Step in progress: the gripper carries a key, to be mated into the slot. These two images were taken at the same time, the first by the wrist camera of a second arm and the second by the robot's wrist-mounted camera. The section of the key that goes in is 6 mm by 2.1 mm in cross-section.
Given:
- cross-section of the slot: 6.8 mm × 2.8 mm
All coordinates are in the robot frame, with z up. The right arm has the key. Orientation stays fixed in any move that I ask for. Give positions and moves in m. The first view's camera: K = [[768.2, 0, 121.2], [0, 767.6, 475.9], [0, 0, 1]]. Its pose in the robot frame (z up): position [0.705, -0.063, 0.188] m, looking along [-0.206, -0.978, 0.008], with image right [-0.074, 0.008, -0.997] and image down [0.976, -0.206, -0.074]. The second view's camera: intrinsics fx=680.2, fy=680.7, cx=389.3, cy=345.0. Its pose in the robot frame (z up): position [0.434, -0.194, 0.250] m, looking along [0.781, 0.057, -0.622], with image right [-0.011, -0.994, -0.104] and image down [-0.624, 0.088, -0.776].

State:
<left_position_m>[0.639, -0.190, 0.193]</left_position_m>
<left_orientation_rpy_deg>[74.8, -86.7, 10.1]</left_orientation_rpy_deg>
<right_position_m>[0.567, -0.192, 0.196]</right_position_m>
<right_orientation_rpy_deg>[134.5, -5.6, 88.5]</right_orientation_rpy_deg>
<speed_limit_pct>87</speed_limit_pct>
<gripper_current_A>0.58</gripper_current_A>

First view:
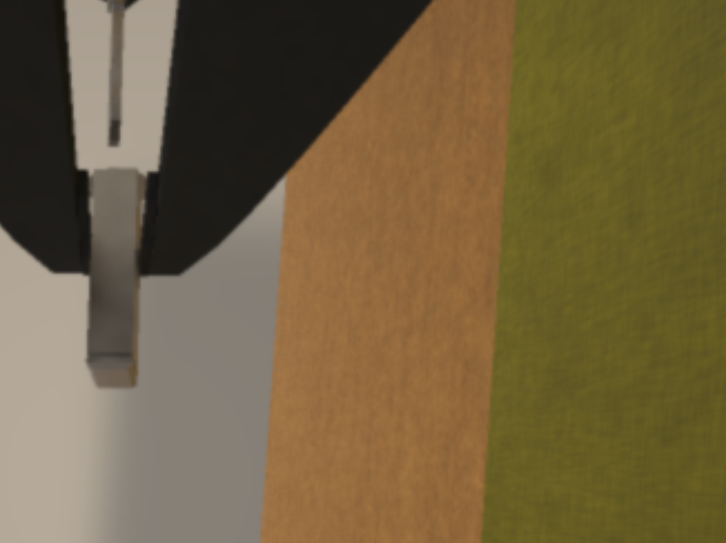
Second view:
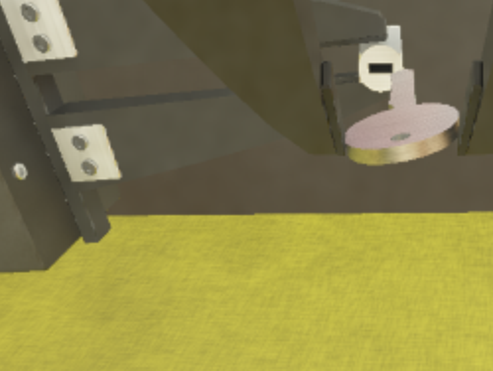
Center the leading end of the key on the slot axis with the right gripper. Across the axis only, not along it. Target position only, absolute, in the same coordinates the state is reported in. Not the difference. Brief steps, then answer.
Now at [0.567, -0.192, 0.196]
Move by [0.000, 0.006, -0.001]
x: 0.567 + 0.000 = 0.567
y: -0.192 + 0.006 = -0.186
z: 0.196 - 0.001 = 0.195
Final answer: [0.567, -0.186, 0.195]
